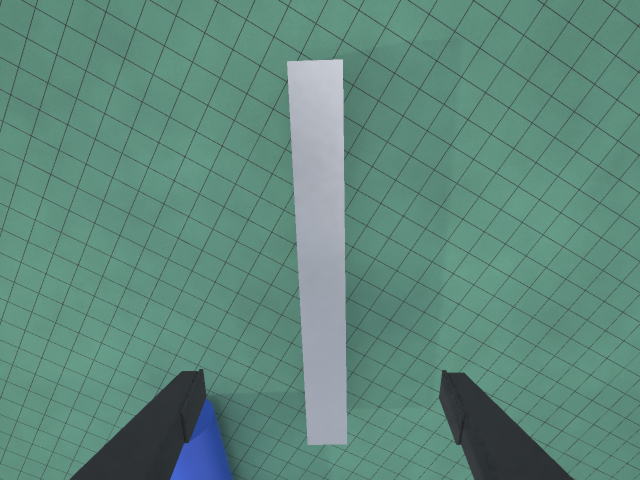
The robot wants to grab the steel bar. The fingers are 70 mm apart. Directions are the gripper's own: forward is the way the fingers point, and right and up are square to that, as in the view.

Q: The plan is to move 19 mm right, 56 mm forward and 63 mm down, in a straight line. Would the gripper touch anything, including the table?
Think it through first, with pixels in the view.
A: Path of the gripper's tip: [322, 383] to [361, 412]
Height above the table: 96 mm to 40 mm
Nothing is in the way.
Answer: No.

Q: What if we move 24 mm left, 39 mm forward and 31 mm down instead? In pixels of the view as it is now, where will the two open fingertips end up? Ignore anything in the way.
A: [179, 381] and [348, 382]

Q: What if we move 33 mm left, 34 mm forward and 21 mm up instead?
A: [134, 270] and [329, 271]

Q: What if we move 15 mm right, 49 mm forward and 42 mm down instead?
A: [277, 386] and [434, 387]

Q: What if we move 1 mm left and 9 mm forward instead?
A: [208, 362] and [427, 363]
